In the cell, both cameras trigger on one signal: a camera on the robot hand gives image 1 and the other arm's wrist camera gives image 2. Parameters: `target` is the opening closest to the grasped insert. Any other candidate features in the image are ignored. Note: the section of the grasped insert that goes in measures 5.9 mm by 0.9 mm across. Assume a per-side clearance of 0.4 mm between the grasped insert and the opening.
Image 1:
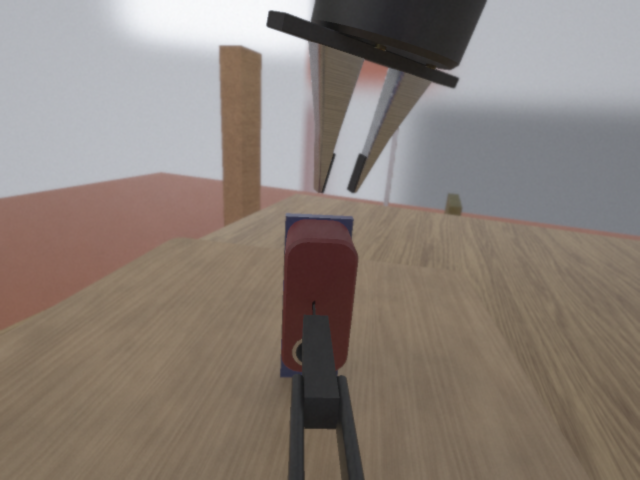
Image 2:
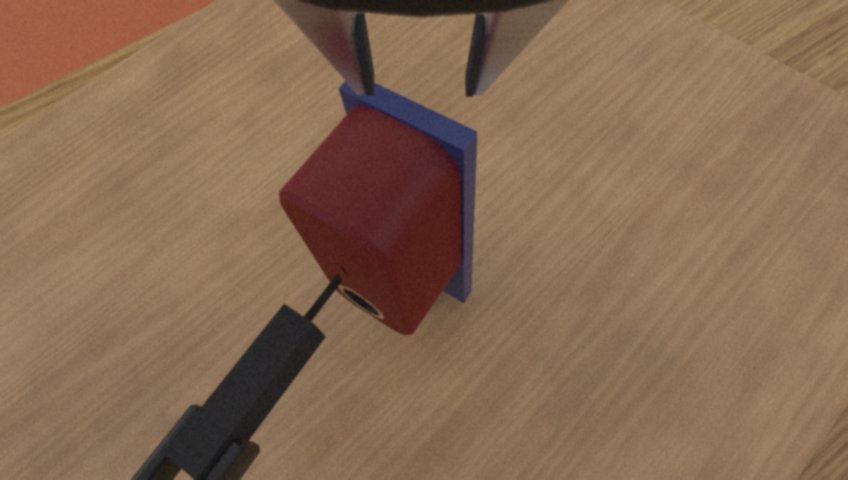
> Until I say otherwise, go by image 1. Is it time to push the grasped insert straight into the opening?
Yes. It's lined up and straight, so slide it straight in.
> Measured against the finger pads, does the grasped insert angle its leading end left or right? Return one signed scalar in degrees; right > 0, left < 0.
0
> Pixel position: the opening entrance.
[313, 306]
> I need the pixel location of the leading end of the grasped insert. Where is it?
[313, 308]
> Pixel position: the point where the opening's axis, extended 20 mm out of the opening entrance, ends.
[315, 329]
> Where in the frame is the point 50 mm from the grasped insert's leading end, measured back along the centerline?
[318, 382]
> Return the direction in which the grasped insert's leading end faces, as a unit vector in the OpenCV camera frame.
[-0.02, -0.32, 0.95]
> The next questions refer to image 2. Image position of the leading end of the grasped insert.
[339, 276]
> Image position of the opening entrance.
[344, 270]
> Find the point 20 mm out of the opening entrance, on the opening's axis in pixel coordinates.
[302, 324]
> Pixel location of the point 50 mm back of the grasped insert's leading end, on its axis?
[227, 421]
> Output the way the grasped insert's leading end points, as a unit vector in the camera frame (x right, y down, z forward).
[0.55, -0.76, 0.33]
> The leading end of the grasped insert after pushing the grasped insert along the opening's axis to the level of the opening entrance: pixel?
[344, 270]
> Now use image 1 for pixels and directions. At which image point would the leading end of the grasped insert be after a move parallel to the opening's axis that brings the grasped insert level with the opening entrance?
[313, 306]
